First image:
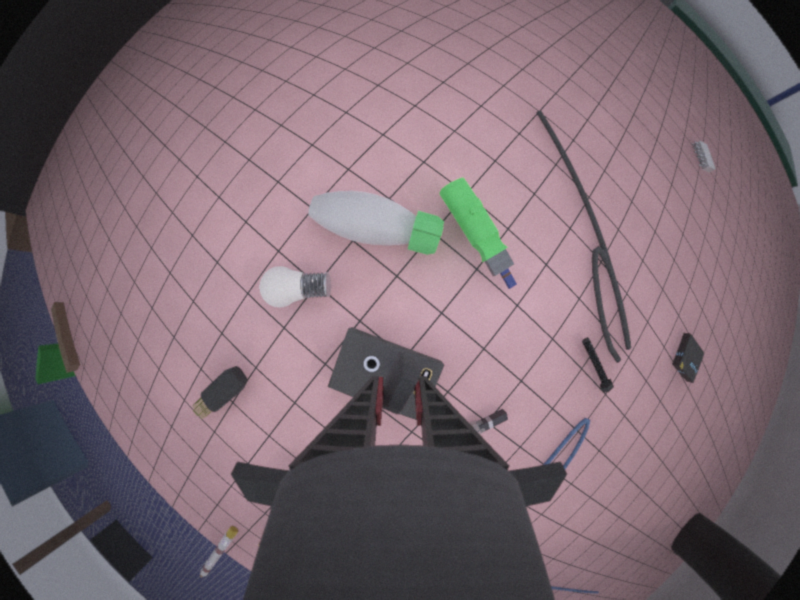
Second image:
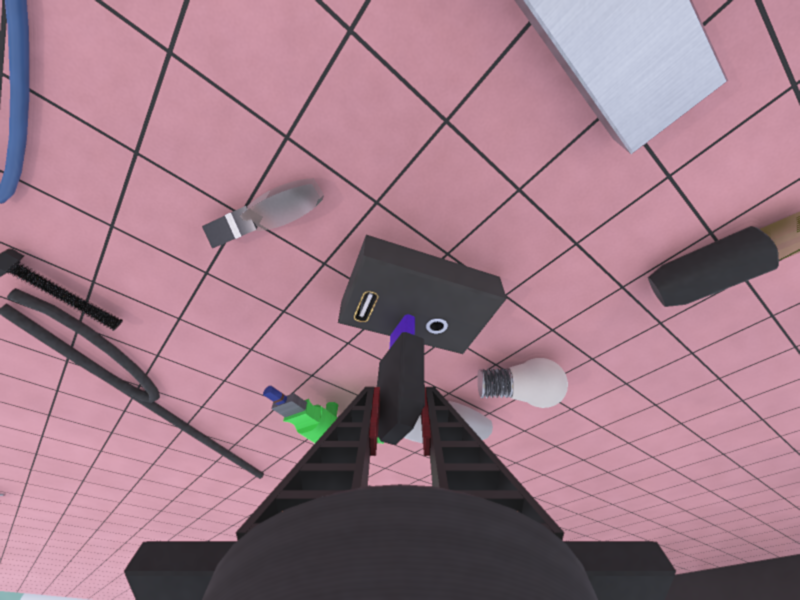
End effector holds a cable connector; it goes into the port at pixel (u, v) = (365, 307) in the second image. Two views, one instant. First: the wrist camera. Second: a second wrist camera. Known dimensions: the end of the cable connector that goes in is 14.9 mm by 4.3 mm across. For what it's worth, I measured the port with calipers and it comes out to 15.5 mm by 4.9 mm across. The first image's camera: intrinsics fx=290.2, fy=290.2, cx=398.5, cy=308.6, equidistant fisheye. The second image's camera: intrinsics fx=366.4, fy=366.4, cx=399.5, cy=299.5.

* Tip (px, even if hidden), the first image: (397, 368)
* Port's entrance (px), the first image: (422, 382)
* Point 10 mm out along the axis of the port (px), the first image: (424, 387)
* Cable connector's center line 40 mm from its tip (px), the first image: (401, 391)
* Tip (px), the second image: (402, 327)
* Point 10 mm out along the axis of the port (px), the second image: (363, 327)
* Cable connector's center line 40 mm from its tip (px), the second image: (397, 422)
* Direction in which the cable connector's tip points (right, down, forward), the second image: [0.04, -0.67, 0.74]
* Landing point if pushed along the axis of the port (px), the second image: (402, 323)
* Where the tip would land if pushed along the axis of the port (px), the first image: (397, 367)
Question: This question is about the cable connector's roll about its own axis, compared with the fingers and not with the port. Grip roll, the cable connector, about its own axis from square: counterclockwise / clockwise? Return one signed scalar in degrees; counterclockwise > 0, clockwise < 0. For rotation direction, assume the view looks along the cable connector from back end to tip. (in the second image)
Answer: -27
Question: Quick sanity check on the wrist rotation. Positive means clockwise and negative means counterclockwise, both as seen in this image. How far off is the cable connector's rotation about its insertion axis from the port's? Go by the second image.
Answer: 6°
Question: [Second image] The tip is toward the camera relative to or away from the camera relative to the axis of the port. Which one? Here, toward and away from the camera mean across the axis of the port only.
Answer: Away
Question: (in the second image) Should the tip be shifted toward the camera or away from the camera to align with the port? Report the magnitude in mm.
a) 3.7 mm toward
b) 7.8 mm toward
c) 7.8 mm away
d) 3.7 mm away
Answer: b
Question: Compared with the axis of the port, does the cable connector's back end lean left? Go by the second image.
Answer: Yes
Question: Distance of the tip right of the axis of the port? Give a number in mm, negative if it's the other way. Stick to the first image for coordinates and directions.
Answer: -13.6
